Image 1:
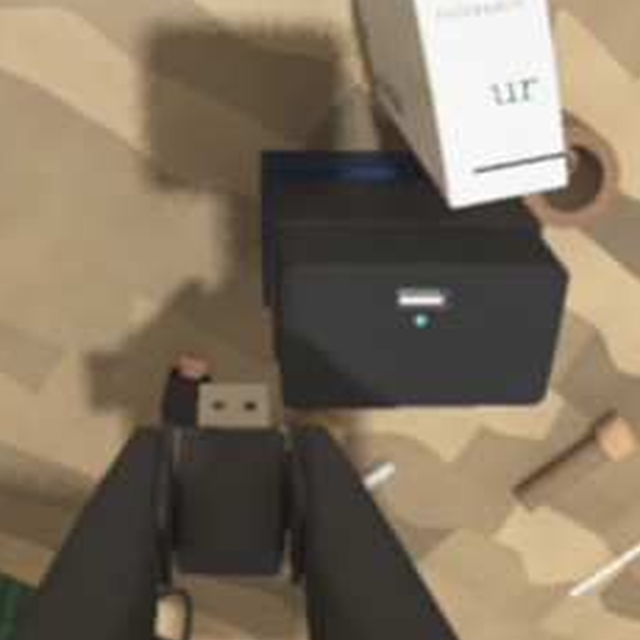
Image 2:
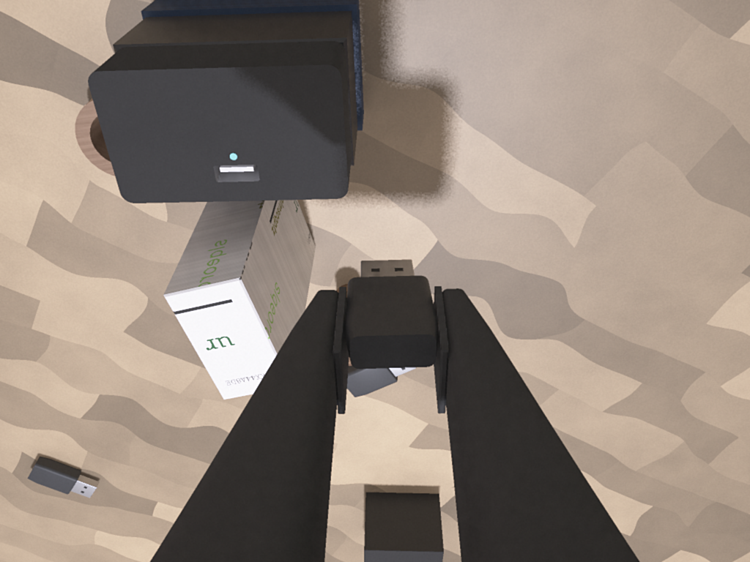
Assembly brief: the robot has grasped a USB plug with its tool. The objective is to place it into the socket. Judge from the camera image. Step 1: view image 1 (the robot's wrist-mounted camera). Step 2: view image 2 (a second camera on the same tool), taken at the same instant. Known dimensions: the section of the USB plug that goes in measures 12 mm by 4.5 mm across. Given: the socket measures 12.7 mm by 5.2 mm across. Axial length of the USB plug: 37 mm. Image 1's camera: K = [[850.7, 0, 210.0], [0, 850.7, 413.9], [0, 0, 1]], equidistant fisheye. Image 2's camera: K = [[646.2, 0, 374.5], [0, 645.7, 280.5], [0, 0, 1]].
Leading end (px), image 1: (235, 392)
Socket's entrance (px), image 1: (422, 299)
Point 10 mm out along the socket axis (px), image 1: (431, 320)
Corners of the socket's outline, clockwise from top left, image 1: (396, 288), (450, 289), (448, 309), (394, 309)
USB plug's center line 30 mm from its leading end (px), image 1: (230, 527)
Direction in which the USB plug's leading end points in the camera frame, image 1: [0.04, -0.71, 0.71]
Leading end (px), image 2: (386, 268)
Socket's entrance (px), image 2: (236, 173)
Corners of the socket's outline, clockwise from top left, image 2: (213, 165), (257, 164), (259, 181), (216, 182)
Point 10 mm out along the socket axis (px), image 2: (229, 189)
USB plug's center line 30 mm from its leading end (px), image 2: (391, 333)
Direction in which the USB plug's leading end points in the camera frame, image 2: [-0.02, -0.44, 0.90]
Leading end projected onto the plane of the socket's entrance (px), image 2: (386, 184)
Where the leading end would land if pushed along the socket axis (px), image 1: (233, 283)
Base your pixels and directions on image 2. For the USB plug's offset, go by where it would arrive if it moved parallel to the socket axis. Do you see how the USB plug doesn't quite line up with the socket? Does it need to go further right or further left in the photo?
It needs to go further left.
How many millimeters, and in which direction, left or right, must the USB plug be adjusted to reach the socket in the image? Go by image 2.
42.5 mm, left
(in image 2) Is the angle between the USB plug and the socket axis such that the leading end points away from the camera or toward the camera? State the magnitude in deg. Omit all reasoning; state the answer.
Away, 10 degrees
